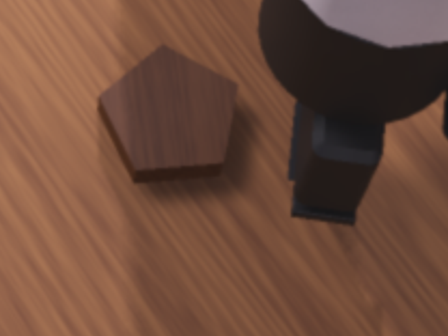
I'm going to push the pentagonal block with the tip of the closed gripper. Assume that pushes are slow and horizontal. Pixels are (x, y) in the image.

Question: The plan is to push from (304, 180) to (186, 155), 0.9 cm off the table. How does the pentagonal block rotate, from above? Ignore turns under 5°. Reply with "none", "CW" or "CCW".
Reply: CW
